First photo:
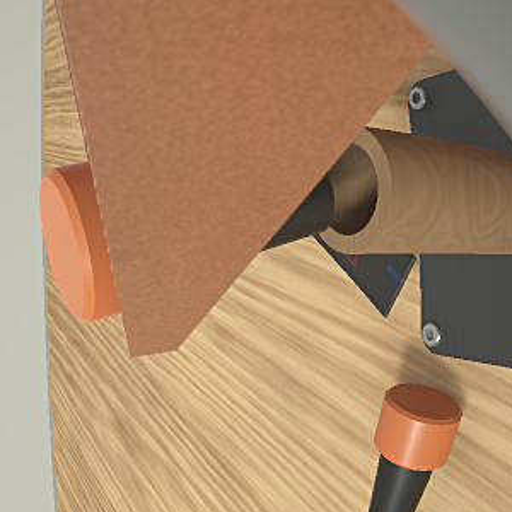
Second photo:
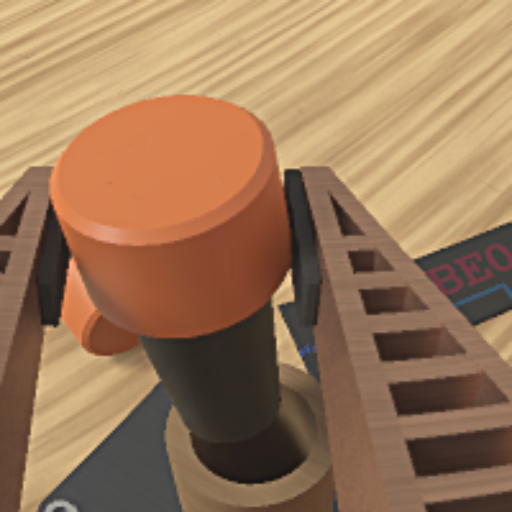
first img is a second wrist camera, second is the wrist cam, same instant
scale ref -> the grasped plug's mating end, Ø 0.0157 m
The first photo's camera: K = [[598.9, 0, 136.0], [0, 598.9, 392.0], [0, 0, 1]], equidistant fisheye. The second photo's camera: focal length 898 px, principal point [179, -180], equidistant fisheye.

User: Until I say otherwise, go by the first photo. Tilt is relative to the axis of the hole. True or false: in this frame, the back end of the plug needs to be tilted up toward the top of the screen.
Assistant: True
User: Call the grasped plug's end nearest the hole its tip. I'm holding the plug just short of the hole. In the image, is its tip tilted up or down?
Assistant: Up
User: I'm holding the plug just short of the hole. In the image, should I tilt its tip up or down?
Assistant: Down
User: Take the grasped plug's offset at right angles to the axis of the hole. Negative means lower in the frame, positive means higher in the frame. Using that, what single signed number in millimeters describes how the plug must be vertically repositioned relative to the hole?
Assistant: +2 mm
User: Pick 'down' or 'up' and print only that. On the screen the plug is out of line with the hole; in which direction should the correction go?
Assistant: up
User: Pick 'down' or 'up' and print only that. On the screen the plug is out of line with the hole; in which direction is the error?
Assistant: down
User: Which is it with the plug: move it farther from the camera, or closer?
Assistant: Move it farther from the camera, 2 mm.
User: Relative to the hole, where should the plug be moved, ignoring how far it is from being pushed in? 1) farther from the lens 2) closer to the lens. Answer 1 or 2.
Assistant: 1
